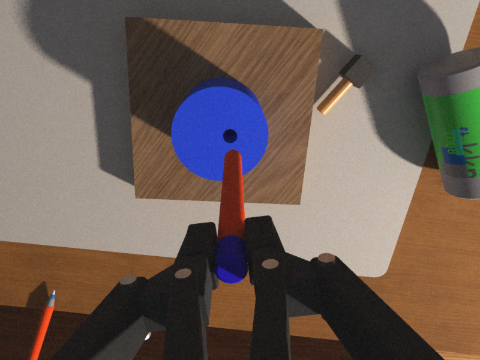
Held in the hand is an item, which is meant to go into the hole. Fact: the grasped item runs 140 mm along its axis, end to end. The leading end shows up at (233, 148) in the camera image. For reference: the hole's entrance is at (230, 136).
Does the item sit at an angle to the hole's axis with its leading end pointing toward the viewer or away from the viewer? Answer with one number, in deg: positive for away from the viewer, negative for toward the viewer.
2
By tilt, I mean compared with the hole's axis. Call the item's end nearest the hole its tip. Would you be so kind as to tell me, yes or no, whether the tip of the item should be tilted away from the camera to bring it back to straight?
No
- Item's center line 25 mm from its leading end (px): (232, 160)
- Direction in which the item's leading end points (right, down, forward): [-0.01, -0.35, 0.94]
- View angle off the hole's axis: 16 degrees
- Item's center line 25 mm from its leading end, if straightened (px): (233, 161)
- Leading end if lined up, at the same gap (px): (229, 149)
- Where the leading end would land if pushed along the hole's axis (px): (232, 135)
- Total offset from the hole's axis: 2 mm
